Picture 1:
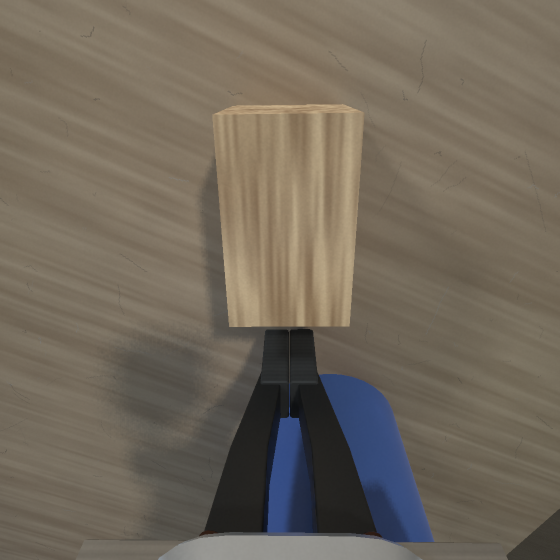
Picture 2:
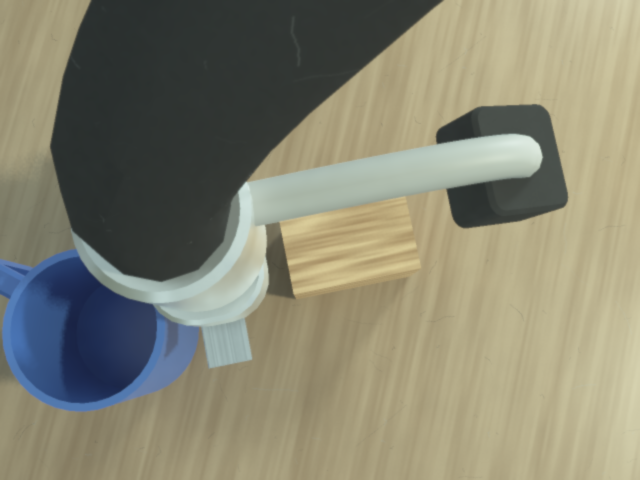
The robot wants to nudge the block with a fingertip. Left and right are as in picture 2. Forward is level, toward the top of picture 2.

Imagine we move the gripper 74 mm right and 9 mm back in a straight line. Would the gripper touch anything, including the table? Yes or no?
Yes
